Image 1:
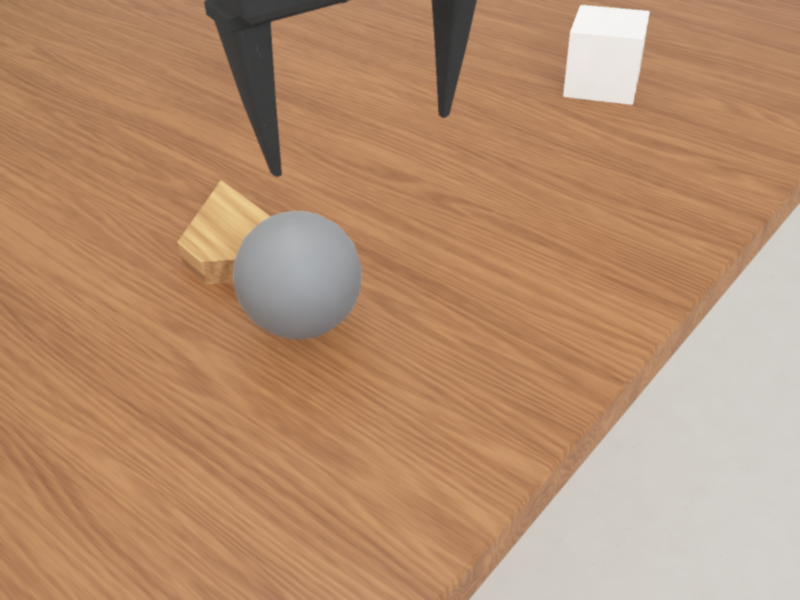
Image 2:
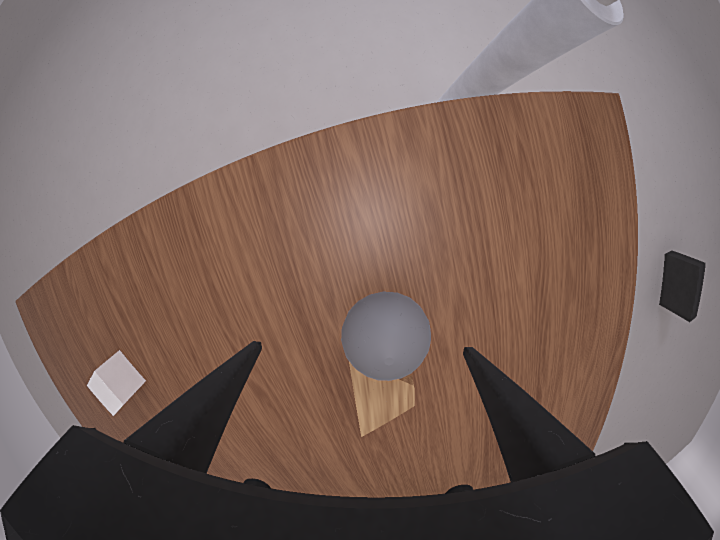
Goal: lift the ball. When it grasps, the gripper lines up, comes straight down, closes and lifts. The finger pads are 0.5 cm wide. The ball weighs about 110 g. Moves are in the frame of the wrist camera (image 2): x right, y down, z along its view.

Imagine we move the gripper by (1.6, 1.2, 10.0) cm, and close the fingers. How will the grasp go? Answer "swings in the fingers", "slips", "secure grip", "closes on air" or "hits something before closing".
secure grip

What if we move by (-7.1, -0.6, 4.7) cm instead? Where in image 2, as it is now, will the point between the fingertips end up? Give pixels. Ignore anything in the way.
(243, 314)

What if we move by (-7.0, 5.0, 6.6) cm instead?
(260, 389)

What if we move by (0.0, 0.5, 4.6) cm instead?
(361, 336)

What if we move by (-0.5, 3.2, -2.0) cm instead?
(348, 443)
